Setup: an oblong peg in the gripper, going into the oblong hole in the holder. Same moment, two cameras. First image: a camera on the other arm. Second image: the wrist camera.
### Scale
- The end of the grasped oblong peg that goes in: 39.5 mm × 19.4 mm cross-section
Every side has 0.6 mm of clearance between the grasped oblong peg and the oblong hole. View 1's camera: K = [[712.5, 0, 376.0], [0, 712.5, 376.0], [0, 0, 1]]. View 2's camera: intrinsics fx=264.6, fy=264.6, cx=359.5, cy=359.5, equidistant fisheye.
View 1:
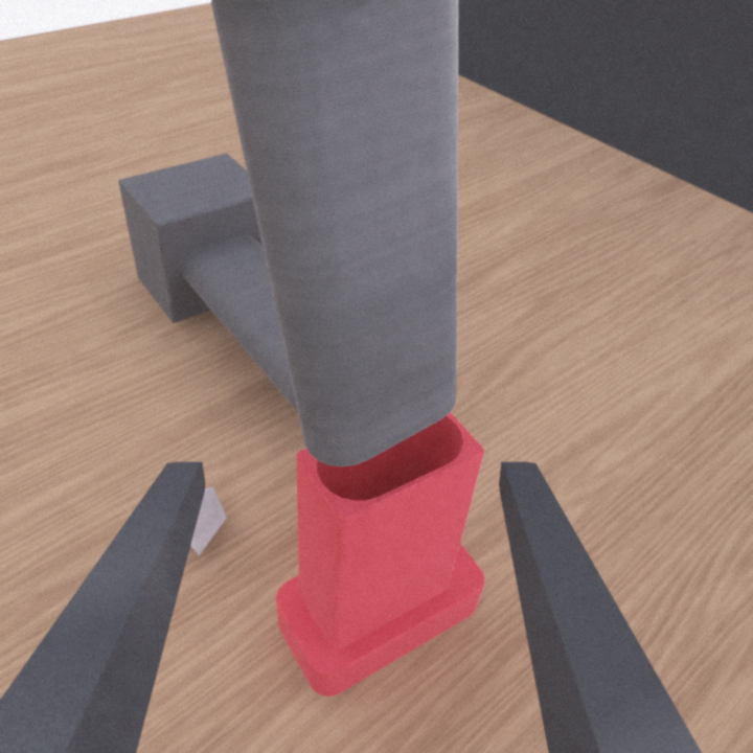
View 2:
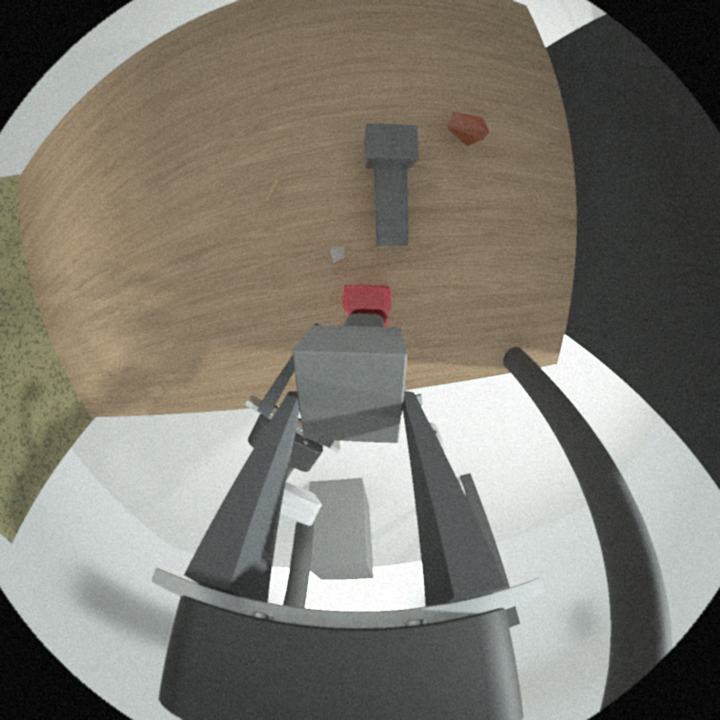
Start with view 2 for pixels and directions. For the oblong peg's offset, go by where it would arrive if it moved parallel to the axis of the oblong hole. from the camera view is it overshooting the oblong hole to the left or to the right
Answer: to the left

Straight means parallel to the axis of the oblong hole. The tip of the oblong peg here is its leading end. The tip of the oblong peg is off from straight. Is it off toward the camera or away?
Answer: away

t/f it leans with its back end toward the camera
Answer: true

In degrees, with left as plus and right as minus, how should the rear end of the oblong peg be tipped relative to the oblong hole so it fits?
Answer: -5°

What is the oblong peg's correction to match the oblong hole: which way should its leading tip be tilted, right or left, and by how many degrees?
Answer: Left, 5 degrees

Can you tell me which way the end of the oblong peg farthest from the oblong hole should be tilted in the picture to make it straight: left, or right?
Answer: Right

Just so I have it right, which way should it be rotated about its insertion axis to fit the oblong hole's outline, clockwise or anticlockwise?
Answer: Clockwise
